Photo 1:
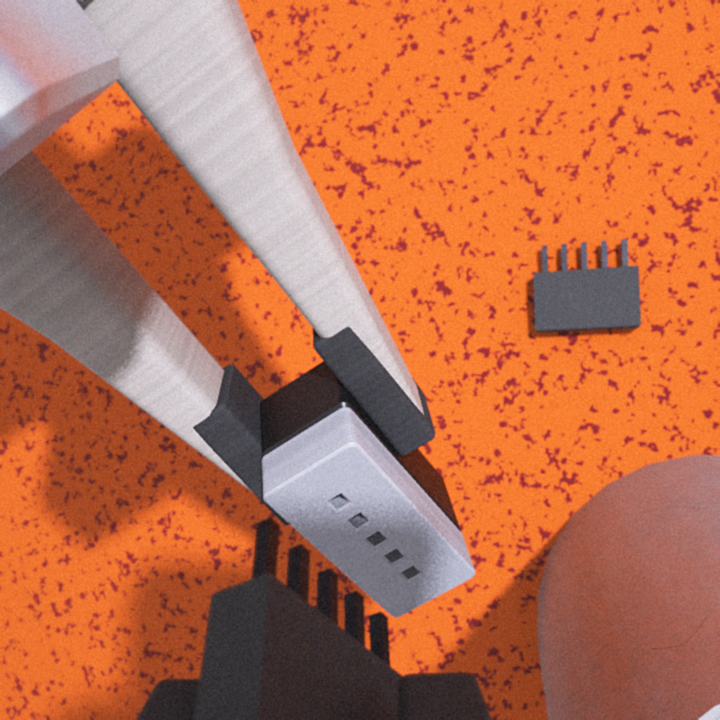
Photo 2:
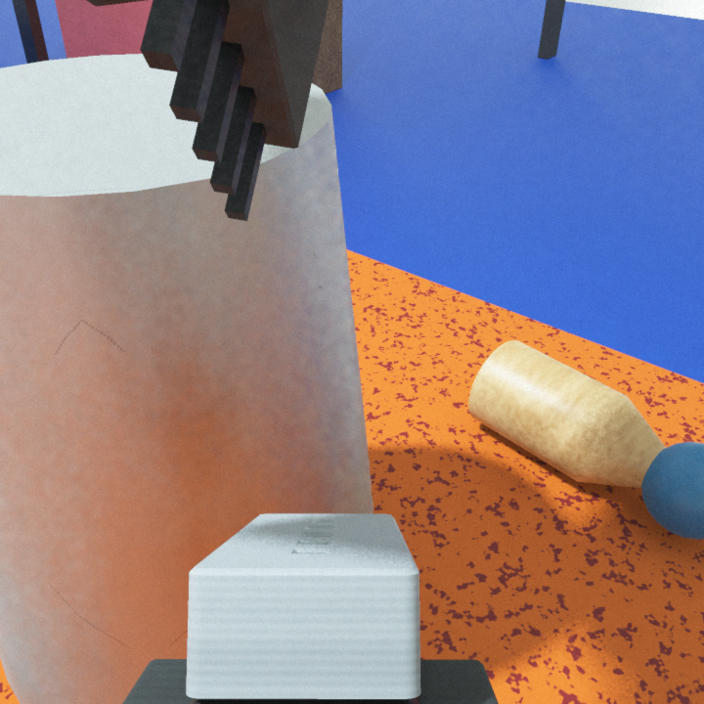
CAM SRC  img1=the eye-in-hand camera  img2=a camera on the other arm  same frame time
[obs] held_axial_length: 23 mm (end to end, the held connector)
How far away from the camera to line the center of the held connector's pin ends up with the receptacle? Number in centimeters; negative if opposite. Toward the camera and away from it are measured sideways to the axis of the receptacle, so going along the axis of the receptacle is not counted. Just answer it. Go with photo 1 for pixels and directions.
2.57
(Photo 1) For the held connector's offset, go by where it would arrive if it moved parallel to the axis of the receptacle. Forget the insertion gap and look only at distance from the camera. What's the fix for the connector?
Move it away from the camera.
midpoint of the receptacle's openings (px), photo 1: (376, 540)
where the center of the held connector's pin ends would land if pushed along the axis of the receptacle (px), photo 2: (195, 592)
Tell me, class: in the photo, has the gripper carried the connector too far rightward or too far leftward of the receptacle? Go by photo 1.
It has carried it too far leftward.
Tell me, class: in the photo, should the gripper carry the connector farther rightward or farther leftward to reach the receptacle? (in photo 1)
It should carry it farther rightward.
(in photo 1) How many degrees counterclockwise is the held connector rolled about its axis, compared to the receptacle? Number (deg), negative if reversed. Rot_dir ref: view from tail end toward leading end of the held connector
-1
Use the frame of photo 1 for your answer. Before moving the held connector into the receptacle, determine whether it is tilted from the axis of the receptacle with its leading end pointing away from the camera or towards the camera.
towards
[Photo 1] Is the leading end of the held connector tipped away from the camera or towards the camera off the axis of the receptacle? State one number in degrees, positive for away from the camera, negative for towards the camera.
-8
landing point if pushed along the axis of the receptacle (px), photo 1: (307, 415)
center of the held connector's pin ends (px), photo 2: (206, 155)
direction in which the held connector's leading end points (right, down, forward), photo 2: [-0.18, 0.97, -0.18]
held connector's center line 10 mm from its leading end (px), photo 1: (326, 670)
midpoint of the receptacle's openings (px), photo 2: (317, 533)
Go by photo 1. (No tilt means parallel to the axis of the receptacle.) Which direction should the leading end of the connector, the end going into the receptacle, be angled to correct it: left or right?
left
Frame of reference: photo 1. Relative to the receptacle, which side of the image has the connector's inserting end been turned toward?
Right
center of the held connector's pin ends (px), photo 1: (327, 573)
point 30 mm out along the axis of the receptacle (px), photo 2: (319, 224)
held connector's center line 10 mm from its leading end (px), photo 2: (239, 15)
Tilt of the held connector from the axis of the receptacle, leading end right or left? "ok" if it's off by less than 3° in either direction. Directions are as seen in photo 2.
left
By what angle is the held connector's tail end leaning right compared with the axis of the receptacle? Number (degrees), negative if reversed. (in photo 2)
11
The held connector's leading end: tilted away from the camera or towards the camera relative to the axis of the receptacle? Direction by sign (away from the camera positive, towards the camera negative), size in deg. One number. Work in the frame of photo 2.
-2
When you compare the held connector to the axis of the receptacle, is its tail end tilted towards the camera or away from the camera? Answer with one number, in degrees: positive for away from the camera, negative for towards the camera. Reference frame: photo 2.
2
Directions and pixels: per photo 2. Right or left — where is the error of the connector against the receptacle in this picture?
Left
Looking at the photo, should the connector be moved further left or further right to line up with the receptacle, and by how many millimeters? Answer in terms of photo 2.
Further right, 8.7 mm
